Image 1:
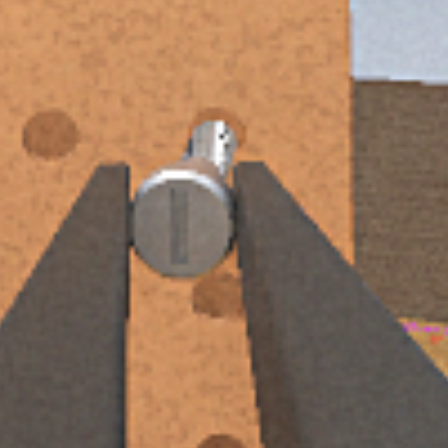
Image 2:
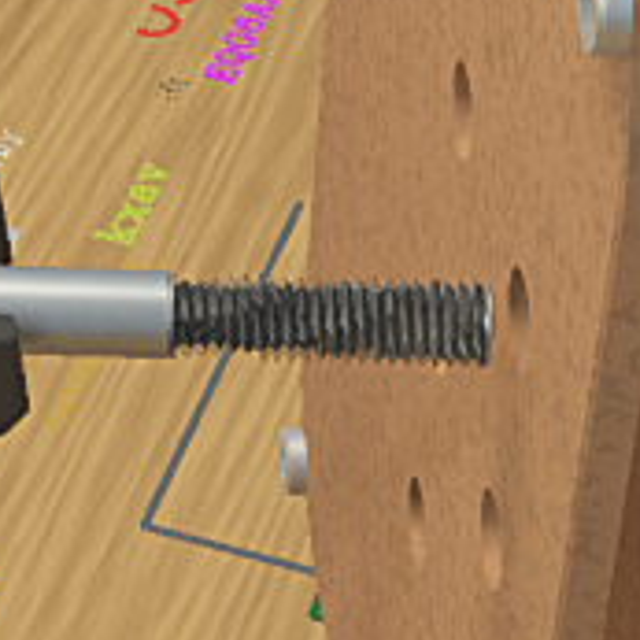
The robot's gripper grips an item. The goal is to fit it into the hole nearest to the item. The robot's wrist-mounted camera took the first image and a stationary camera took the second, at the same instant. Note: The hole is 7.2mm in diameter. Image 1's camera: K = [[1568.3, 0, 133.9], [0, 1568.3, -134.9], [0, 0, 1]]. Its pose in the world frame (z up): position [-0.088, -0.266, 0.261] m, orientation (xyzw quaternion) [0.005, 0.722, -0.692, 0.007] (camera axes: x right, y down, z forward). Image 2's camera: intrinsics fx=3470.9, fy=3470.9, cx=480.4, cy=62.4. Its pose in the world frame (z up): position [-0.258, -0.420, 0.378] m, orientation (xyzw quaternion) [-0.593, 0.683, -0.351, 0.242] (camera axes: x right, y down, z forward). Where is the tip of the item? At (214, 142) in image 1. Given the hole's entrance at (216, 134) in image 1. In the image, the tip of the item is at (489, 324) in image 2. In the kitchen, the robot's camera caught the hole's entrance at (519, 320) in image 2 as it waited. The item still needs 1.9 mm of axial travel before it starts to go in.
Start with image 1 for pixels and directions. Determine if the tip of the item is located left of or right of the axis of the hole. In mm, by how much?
0.4 mm left

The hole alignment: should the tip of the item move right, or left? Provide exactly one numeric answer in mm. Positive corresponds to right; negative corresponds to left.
0.4
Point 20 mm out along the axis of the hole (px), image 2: (219, 340)
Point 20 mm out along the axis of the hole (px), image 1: (224, 171)

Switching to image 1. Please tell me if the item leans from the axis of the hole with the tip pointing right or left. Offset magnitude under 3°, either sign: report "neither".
Right

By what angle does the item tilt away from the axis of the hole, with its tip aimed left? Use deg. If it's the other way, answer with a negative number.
-8
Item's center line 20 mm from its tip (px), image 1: (199, 179)
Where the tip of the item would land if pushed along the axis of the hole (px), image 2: (517, 322)

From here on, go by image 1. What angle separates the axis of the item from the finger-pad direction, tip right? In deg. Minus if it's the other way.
8

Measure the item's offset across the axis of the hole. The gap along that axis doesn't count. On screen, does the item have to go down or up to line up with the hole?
Up

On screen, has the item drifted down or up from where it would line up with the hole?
Down
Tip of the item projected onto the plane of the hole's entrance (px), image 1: (213, 139)
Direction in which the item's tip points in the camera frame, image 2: [0.99, 0.04, 0.10]
